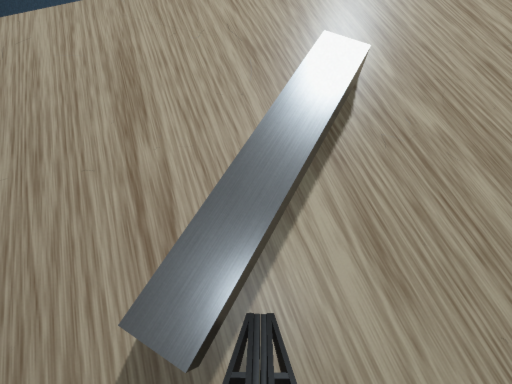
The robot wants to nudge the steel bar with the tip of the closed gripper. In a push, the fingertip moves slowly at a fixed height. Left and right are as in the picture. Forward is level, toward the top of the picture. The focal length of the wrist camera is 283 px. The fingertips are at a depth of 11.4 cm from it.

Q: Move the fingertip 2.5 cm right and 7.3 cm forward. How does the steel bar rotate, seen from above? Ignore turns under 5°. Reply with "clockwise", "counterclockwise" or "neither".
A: neither
